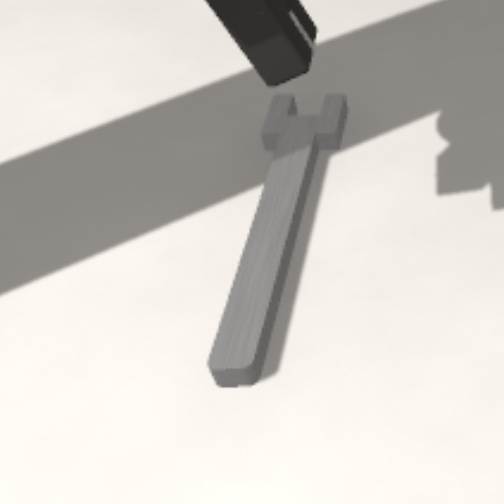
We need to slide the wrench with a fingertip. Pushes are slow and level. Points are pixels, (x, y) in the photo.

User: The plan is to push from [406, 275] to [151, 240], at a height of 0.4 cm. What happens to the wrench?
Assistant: It slides, and turns clockwise by about 40° (seen from above).
